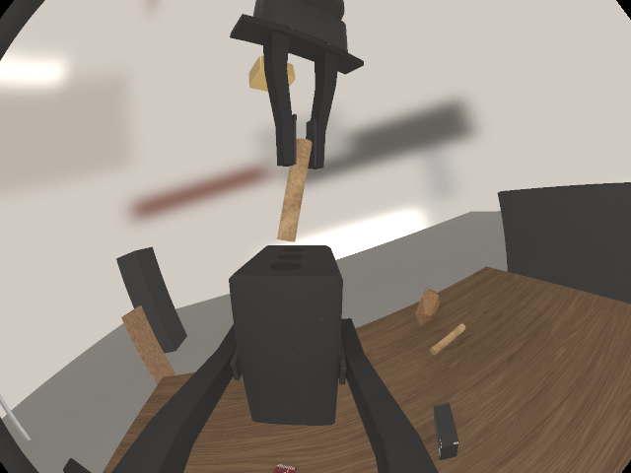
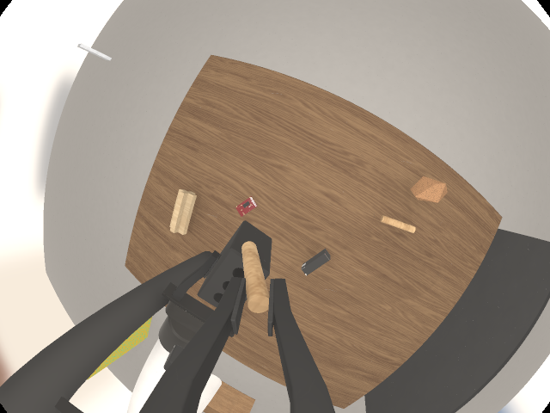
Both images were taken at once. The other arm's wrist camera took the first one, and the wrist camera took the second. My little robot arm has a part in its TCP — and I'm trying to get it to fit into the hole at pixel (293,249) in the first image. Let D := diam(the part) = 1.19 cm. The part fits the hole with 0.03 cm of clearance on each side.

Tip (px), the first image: (286, 240)
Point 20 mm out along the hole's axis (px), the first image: (293, 212)
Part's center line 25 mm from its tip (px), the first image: (292, 202)
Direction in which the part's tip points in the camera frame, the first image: [-0.16, 0.99, 0.02]
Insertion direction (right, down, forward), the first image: [0.00, 0.99, 0.14]
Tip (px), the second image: (249, 248)
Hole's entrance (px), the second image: (239, 273)
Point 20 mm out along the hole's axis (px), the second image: (235, 287)
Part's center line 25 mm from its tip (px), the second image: (251, 263)
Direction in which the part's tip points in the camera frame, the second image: [-0.18, -0.26, 0.95]
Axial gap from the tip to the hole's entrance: 1.3 mm
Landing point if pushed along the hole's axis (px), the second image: (249, 247)
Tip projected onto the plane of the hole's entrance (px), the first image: (286, 242)

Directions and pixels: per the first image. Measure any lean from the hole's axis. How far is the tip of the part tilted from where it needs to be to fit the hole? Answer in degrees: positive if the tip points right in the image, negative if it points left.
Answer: -10°

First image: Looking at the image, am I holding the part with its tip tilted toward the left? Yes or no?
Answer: Yes

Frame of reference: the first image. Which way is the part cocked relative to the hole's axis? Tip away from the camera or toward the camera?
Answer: Toward

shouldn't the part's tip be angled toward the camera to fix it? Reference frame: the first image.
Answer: no

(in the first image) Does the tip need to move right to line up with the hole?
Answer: Yes

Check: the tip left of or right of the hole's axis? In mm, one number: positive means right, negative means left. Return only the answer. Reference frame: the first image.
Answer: -4.4

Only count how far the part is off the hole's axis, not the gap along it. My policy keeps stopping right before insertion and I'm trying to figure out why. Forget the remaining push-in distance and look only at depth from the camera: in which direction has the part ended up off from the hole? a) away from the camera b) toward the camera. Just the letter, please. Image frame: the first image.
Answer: a

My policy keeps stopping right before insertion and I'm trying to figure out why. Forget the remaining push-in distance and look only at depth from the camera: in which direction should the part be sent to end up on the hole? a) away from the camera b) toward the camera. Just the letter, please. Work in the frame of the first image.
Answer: b

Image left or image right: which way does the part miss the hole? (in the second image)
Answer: Image right

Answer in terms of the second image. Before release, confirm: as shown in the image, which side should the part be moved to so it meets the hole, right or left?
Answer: Left
